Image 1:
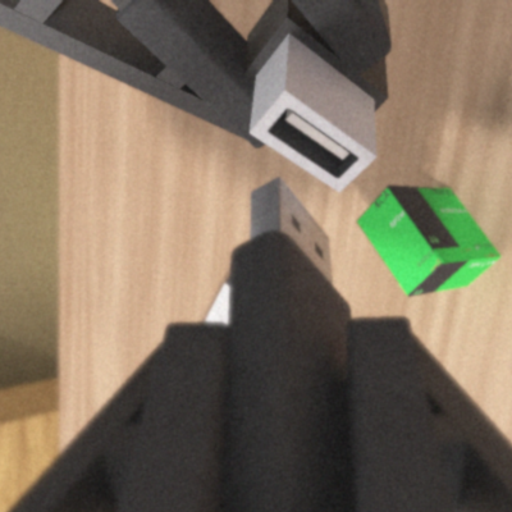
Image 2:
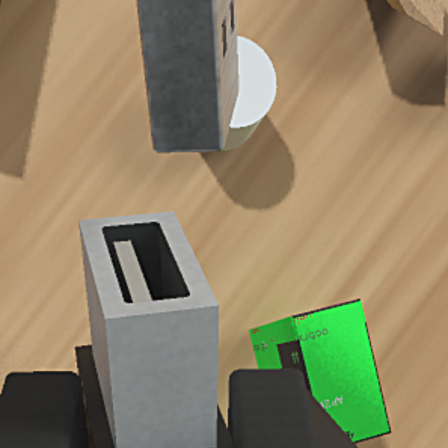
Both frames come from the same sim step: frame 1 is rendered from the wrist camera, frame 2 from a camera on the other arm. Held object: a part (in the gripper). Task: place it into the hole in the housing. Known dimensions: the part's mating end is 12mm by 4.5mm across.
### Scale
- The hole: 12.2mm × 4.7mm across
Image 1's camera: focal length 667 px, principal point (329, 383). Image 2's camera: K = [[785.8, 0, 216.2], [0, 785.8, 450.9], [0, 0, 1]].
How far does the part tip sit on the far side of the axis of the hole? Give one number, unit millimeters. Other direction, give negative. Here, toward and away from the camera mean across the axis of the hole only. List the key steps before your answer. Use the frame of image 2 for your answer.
Image 2: tip at (199, 121), hole at (143, 259)
Image 1: tip at (291, 215), hole at (314, 145)
Let g be the gap along the axis, d the offset away from image 2's camera, and s the offset to the right in image 2
s ≈ 4.2 mm
In image 2 it looks 9.0 mm out along the axis: 0.89 g + 0.46 d - 0.02 s = 9.0
In image 1 it looks -2.7 mm across the axis (right is positive): 0.68 d - 0.74 s = -2.7
Solving: g = 9.9 mm, d = 0.6 mm
=> +0.6
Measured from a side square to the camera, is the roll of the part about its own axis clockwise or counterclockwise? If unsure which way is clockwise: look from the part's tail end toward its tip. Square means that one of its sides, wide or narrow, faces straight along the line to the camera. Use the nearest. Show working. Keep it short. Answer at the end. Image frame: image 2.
Across its tip, its midline runs from (166, 121) to (232, 120)
Square to the camera, that would run from (166, 123) to (232, 118)
So it's rolled about 8° clockwise
=> clockwise
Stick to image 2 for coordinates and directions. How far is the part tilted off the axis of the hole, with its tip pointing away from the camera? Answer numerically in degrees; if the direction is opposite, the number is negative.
-1
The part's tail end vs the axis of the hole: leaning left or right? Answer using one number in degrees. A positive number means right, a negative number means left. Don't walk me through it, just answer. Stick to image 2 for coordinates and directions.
-4
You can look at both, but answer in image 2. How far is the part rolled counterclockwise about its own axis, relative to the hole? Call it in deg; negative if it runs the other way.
-20
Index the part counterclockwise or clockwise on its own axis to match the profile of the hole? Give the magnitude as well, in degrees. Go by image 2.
20 degrees counterclockwise
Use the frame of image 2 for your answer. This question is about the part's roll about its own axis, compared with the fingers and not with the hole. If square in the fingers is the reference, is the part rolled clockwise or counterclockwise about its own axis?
counterclockwise
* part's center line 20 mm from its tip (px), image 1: (295, 333)
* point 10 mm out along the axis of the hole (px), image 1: (312, 195)
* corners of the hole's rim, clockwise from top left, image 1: (287, 106), (360, 158), (338, 179), (266, 131)
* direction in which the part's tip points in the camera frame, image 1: [-0.06, -0.81, 0.58]
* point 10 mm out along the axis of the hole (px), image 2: (136, 122)
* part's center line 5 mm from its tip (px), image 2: (193, 39)
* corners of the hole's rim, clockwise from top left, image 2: (100, 226), (158, 221), (191, 296), (124, 304)
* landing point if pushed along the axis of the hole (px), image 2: (199, 254)
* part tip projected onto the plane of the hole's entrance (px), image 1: (294, 165)
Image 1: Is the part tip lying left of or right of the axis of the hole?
left
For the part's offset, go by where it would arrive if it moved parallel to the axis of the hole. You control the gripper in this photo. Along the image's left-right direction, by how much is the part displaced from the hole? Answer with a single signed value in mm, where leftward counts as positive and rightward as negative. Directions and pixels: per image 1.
+2.6 mm
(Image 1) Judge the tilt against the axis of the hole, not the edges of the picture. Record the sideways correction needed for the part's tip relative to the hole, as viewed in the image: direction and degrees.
Right, 4°
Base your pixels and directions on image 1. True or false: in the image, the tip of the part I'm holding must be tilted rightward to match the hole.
True
